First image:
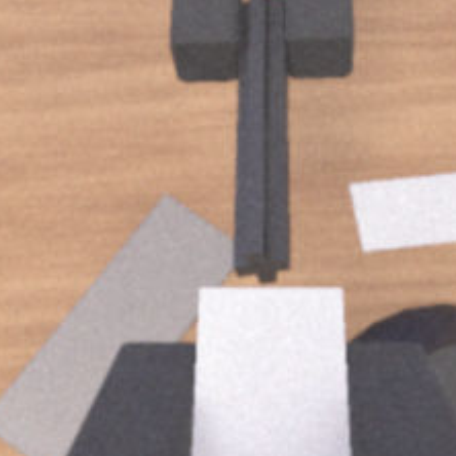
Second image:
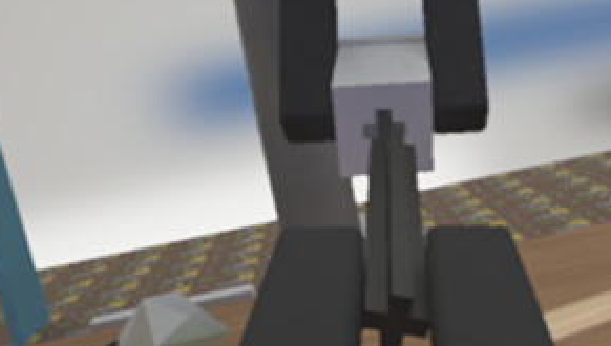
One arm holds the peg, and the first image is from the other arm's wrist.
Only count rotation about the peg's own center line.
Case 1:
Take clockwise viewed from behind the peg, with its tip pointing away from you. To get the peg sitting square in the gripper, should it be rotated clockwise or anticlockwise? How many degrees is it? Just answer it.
12 degrees anticlockwise

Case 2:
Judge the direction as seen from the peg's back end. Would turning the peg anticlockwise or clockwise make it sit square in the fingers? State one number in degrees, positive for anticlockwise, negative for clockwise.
12

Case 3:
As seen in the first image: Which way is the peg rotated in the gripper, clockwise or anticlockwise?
anticlockwise
